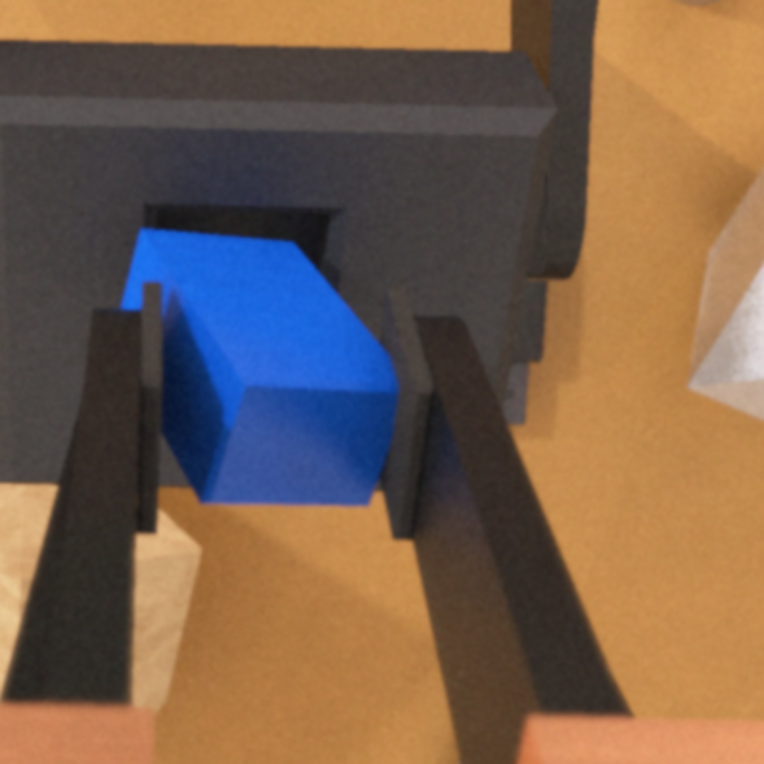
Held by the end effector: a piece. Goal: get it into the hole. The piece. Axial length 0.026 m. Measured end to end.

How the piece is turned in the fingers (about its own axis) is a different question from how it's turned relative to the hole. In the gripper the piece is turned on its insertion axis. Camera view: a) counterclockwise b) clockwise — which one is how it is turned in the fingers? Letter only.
b
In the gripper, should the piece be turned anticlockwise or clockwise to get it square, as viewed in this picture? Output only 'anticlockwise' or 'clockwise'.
anticlockwise
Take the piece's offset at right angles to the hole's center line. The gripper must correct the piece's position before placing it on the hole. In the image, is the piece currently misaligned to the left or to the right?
To the left
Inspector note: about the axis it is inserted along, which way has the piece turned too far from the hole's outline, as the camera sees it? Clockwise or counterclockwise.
clockwise
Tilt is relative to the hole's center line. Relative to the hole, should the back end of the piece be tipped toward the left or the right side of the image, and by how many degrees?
Toward the left side, 17 degrees
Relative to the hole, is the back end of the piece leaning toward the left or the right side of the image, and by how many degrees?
Toward the right side, 17 degrees
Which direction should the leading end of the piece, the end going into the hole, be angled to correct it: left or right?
right
